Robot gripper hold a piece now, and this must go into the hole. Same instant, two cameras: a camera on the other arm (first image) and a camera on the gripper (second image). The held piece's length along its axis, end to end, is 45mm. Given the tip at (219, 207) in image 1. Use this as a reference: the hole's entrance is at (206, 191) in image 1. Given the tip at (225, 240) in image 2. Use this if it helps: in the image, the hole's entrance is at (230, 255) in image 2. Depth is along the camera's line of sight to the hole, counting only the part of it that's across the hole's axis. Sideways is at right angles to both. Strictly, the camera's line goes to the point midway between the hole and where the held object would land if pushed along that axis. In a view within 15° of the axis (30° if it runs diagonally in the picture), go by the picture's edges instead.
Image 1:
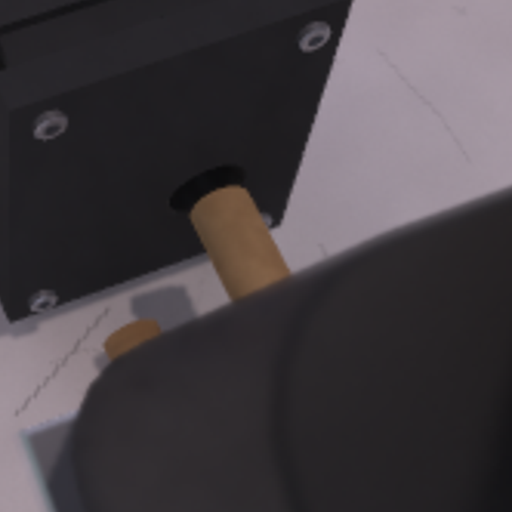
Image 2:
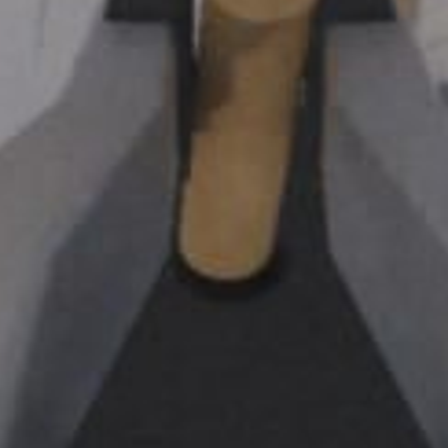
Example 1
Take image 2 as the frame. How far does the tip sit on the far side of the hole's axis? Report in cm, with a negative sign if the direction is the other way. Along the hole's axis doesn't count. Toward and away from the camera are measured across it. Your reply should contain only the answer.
-0.06
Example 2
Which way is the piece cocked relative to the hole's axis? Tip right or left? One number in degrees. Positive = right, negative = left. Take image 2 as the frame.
-4.3
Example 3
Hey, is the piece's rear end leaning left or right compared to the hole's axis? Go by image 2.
Right
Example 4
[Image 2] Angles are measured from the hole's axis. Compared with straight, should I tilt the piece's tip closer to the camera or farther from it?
Closer to the camera.
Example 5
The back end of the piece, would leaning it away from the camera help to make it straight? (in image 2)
Yes
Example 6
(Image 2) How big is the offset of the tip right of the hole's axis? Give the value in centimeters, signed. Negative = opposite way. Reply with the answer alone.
-0.05
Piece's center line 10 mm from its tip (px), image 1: (246, 258)
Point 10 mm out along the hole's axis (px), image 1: (235, 243)
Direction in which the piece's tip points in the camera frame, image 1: [-0.27, -0.73, 0.63]
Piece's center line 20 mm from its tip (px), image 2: (239, 139)
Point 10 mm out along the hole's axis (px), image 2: (229, 201)
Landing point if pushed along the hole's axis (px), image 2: (226, 259)
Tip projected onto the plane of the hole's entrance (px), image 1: (209, 188)
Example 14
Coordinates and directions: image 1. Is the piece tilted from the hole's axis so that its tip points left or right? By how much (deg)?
2.0 deg right
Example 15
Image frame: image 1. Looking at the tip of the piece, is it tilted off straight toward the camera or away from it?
Away
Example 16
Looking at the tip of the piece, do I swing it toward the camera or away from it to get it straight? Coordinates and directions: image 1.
Toward
